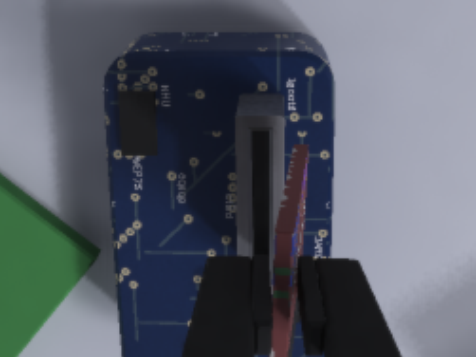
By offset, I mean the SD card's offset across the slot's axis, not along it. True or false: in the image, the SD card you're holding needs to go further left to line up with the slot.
True
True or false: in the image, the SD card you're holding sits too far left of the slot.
False
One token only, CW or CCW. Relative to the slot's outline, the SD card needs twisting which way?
CCW
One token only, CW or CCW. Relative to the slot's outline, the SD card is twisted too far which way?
CW
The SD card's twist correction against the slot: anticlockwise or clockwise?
The twist correction is anticlockwise.
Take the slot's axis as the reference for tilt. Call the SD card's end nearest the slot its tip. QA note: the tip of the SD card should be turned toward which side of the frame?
Left
